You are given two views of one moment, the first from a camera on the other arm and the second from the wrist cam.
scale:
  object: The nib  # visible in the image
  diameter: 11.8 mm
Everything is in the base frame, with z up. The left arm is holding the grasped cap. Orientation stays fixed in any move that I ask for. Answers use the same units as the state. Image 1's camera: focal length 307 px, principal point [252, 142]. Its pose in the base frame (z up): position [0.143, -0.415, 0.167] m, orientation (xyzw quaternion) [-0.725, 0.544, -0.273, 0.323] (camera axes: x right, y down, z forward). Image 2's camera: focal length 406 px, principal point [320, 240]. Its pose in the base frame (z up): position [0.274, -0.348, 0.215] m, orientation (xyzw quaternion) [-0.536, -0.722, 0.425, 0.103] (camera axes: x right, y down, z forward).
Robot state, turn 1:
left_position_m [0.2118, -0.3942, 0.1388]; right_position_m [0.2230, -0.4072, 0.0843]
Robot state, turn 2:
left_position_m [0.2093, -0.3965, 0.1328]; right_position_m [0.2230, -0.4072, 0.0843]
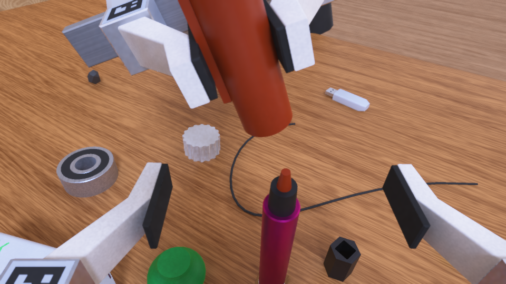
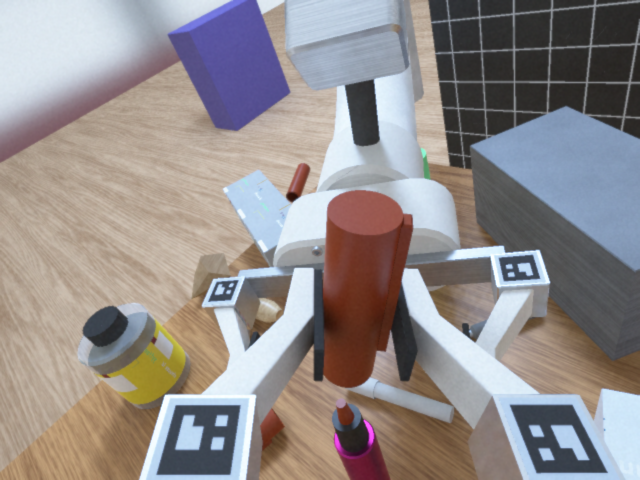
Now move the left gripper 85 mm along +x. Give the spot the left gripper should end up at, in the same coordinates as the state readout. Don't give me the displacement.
[0.2943, -0.3965, 0.1328]

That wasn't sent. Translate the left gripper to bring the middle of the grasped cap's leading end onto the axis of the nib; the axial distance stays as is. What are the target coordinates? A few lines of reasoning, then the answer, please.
Now at [0.2093, -0.3965, 0.1328]
Move by [0.0004, -0.0079, 0.0001]
x: 0.2093 + 0.0004 = 0.2097
y: -0.3965 - 0.0079 = -0.4044
z: 0.1328 + 0.0001 = 0.1329
Final answer: [0.2097, -0.4044, 0.1329]

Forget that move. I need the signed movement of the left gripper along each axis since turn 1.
[-0.0025, -0.0023, -0.0060]
